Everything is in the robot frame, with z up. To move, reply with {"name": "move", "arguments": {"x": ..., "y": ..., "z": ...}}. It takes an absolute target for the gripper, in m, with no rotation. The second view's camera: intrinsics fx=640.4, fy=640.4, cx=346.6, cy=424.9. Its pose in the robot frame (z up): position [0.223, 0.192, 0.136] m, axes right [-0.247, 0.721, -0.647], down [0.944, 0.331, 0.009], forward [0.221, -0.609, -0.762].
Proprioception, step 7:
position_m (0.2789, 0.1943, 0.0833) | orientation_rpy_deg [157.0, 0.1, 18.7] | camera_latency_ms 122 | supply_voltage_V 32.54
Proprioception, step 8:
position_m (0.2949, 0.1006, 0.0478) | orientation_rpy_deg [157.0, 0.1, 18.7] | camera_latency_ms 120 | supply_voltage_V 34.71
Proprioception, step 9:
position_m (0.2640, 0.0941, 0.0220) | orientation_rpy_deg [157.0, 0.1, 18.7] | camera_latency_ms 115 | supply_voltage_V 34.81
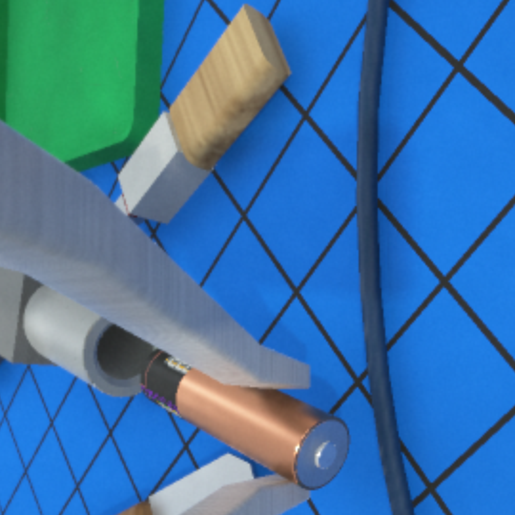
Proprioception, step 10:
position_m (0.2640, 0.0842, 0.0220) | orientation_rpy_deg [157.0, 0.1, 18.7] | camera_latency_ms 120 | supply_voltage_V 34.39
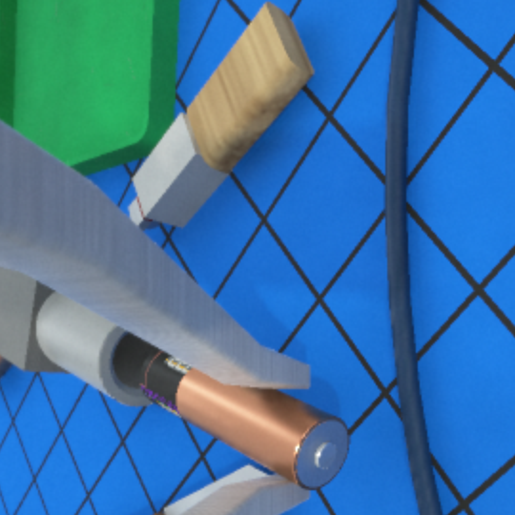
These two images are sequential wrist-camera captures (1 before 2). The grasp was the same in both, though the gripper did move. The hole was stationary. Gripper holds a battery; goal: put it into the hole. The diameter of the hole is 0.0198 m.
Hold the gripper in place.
{"name": "move", "arguments": {"x": 0.2640, "y": 0.0842, "z": 0.0220}}
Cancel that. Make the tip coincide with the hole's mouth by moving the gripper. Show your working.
Now at (0.2640, 0.0842, 0.0220)
Move by (0.0002, -0.0167, -0.0028)
x: 0.2640 + 0.0002 = 0.2642
y: 0.0842 - 0.0167 = 0.0675
z: 0.0220 - 0.0028 = 0.0192
Final answer: {"name": "move", "arguments": {"x": 0.2642, "y": 0.0675, "z": 0.0192}}
